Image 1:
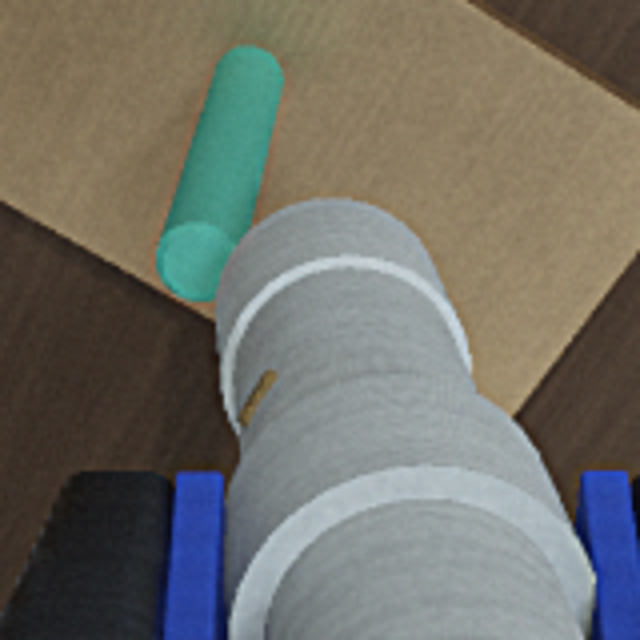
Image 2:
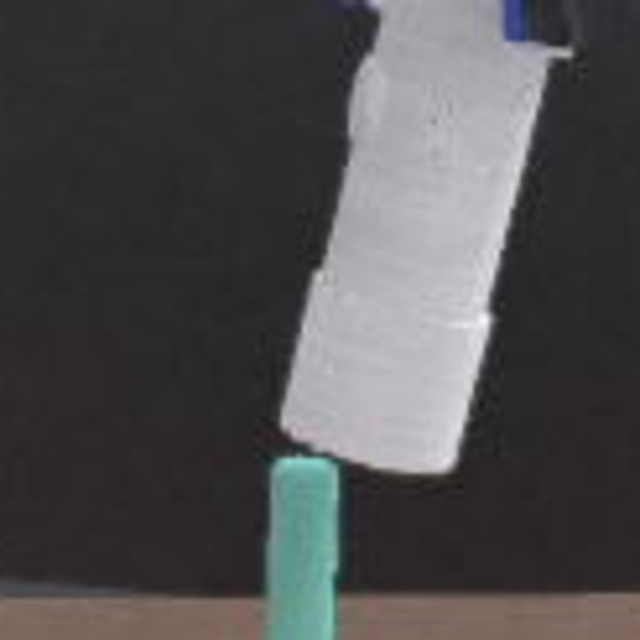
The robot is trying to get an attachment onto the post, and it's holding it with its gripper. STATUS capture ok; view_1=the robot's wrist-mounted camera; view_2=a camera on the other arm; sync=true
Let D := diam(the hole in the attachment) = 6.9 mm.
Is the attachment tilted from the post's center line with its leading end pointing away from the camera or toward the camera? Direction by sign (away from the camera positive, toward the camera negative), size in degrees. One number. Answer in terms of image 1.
9

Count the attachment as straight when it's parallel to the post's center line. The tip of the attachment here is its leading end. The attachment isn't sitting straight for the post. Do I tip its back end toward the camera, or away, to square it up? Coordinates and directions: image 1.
Away
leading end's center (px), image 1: [328, 308]
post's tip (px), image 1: [196, 266]
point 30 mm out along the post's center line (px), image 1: [138, 476]
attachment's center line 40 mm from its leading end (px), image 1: [392, 548]
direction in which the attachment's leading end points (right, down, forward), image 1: [-0.09, -0.43, 0.90]
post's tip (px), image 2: [304, 462]
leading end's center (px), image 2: [366, 443]
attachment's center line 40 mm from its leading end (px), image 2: [474, 5]
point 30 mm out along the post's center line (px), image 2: [315, 141]
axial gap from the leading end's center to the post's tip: 4.1 mm
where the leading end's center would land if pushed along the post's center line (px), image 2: [365, 486]
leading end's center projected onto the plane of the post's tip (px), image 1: [331, 284]

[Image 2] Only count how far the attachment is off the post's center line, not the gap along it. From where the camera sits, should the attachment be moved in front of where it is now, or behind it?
behind

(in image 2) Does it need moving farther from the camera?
Yes.
